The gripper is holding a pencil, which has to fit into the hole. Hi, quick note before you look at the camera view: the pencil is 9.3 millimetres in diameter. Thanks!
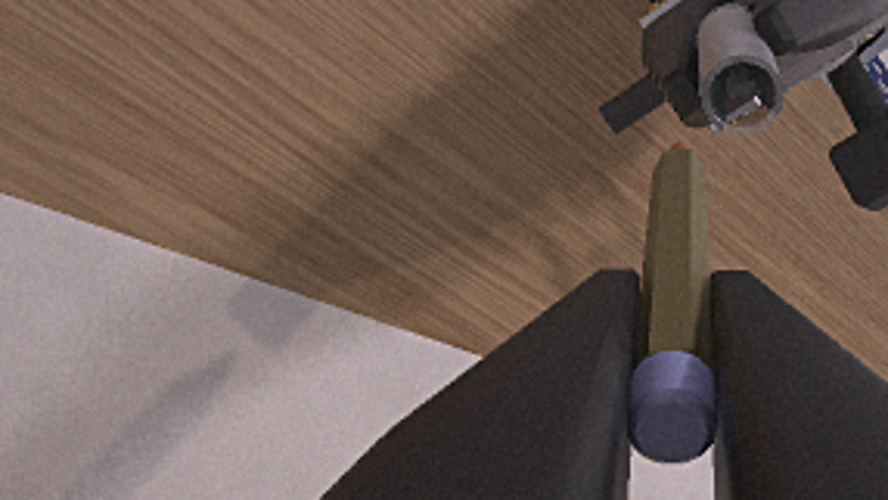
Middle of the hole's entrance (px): [742, 95]
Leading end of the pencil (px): [679, 143]
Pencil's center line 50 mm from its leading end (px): [676, 249]
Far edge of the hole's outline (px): [745, 127]
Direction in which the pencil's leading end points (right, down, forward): [-0.01, -0.40, 0.92]
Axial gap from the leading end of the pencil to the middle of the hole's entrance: 3.5 mm
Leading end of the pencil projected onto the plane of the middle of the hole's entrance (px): [679, 137]

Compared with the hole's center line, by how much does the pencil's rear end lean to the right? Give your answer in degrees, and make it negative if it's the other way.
0

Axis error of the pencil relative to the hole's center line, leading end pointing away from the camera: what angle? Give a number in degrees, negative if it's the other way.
+1

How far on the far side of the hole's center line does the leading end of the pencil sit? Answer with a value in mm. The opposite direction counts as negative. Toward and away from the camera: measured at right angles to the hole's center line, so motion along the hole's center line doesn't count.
+7.1

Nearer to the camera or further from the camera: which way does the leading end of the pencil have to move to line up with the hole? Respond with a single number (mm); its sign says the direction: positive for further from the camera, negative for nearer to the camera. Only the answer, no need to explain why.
-7.1
